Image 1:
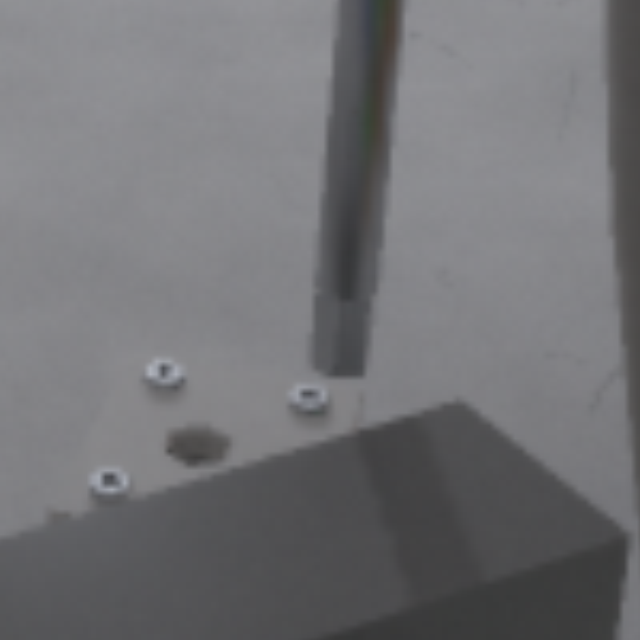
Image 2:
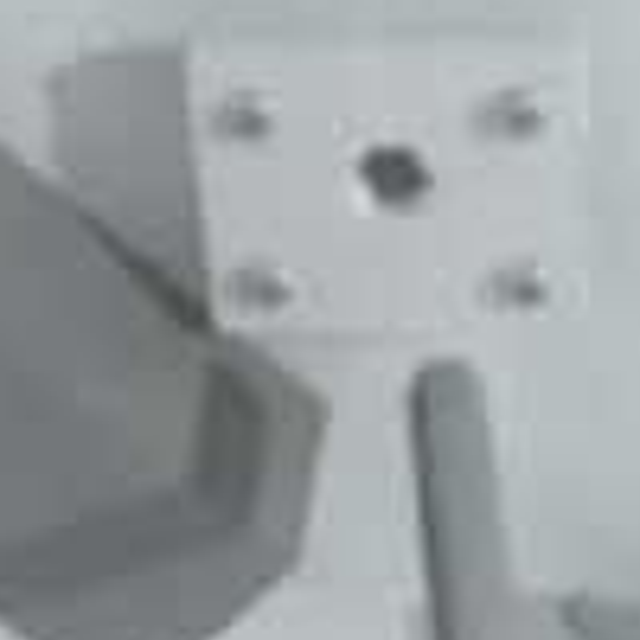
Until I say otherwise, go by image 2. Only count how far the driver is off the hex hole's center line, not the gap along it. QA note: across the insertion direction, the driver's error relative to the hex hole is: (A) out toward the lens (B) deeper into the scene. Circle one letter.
B

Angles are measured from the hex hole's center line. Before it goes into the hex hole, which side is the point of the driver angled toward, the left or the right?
It's angled toward the left.

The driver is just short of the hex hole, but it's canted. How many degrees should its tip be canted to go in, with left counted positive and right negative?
-8°

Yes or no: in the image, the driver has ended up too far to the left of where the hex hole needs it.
No
